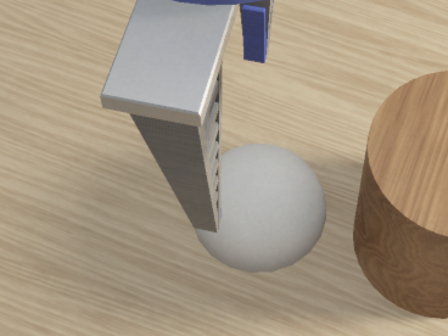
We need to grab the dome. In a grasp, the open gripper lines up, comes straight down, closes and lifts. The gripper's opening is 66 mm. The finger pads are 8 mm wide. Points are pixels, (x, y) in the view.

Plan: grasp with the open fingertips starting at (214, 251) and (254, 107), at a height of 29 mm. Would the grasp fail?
Yes.
